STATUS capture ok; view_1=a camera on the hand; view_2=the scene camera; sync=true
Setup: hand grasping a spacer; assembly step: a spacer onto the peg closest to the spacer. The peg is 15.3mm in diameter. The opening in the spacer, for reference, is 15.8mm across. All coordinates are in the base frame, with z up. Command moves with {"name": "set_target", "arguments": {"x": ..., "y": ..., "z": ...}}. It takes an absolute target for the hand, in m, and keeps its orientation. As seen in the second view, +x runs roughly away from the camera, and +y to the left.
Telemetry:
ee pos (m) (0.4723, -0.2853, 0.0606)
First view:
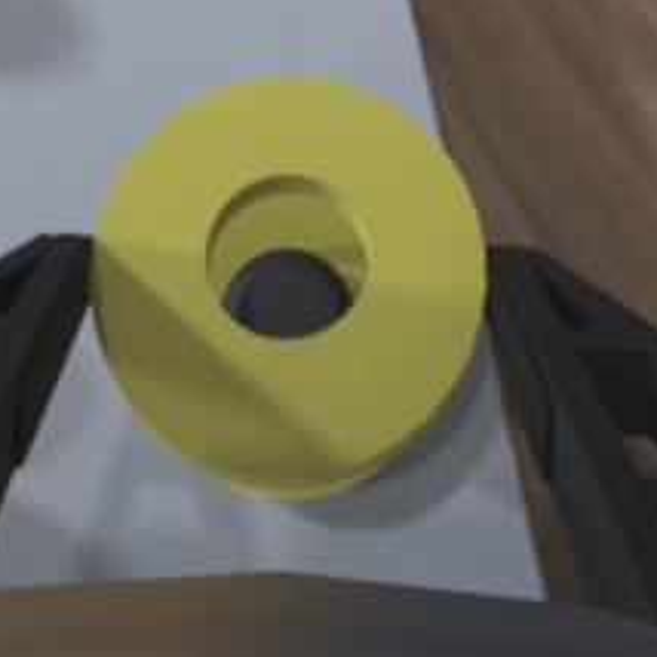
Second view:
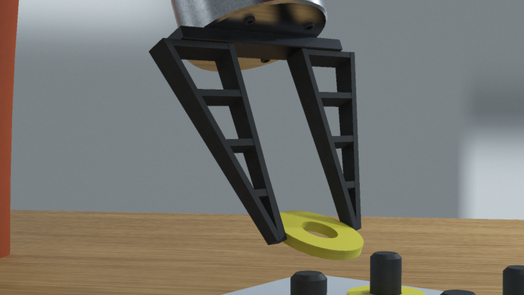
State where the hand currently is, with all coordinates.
(0.4723, -0.2853, 0.0606)
